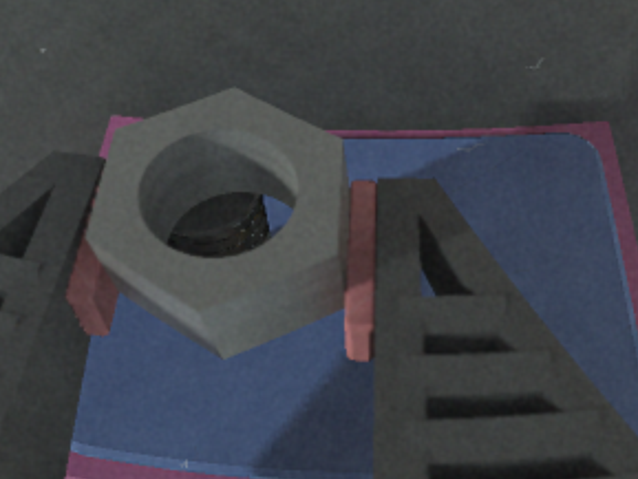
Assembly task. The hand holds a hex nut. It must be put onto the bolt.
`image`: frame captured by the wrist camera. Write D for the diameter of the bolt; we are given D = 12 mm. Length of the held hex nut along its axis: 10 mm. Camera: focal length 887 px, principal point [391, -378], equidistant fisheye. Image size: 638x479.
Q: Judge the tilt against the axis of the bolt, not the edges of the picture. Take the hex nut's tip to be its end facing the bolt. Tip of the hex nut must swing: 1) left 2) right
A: 1

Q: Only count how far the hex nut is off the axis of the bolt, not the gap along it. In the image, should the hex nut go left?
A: Yes

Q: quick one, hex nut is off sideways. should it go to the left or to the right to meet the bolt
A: to the left

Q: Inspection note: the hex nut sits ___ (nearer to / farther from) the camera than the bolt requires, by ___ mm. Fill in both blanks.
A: Nearer to, 9 mm

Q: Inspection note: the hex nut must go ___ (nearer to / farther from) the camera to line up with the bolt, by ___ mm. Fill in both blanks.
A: Farther from, 9 mm

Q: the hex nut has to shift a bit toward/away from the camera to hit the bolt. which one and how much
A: away, 9 mm
